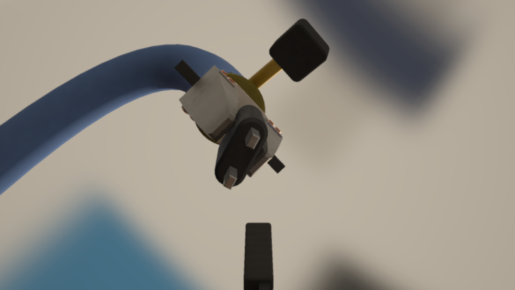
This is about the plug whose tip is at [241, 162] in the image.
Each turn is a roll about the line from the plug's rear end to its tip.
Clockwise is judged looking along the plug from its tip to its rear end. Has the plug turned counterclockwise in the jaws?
yes
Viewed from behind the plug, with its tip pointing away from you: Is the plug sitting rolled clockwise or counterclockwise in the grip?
clockwise
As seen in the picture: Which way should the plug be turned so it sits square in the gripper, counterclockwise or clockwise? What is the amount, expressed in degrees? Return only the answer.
18° clockwise
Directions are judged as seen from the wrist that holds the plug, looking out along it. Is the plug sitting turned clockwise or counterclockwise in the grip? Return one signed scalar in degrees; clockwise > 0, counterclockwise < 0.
18
